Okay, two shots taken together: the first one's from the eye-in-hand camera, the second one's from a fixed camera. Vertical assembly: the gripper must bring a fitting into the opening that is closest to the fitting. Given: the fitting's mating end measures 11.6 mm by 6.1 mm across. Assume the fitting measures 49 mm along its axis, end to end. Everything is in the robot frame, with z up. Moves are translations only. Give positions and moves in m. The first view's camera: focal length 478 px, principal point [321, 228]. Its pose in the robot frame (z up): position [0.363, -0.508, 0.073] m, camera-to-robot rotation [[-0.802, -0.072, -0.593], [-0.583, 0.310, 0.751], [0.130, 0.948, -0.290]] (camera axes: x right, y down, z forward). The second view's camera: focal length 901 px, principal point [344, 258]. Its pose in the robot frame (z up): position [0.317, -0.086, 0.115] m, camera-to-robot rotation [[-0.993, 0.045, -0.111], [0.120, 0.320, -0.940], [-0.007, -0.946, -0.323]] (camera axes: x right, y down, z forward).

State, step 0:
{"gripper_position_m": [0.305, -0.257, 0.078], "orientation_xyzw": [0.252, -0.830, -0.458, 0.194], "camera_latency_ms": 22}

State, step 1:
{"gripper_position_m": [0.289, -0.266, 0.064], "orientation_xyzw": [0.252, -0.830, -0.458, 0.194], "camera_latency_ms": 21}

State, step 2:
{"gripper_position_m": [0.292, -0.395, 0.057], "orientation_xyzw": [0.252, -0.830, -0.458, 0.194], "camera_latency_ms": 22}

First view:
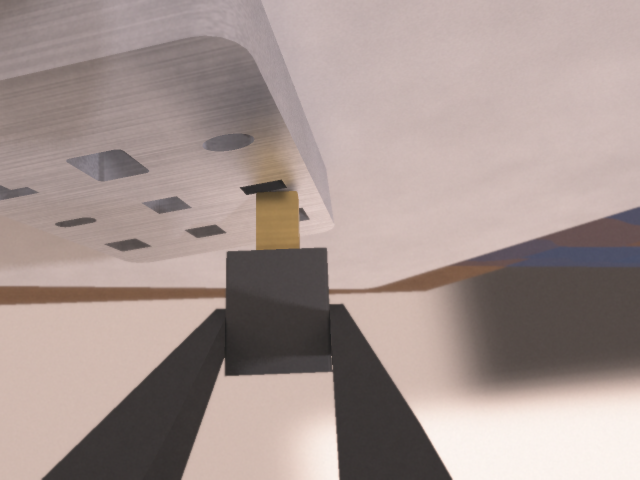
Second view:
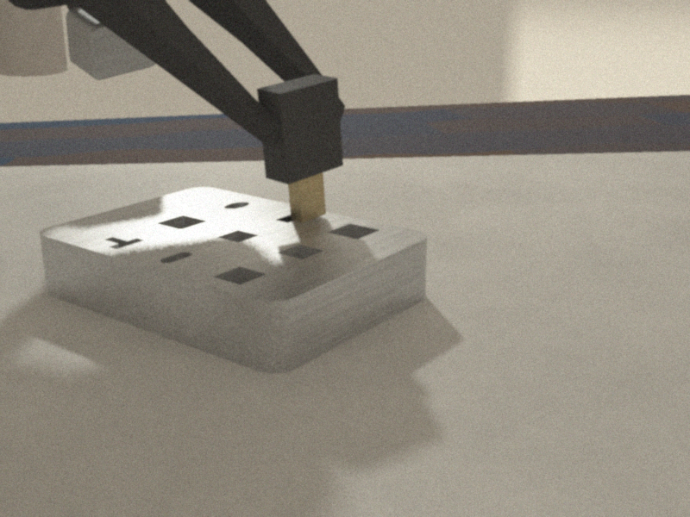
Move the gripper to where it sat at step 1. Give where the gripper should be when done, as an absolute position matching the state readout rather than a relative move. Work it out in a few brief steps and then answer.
Now at [0.292, -0.395, 0.057]
Move by [-0.003, 0.129, 0.007]
x: 0.292 - 0.003 = 0.289
y: -0.395 + 0.129 = -0.266
z: 0.057 + 0.007 = 0.064
Final answer: [0.289, -0.266, 0.064]
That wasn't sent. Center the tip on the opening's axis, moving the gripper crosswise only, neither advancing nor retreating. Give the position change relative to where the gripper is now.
[0.006, -0.002, 0.000]
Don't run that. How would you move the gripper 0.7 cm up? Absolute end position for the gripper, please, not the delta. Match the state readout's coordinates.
[0.292, -0.395, 0.064]
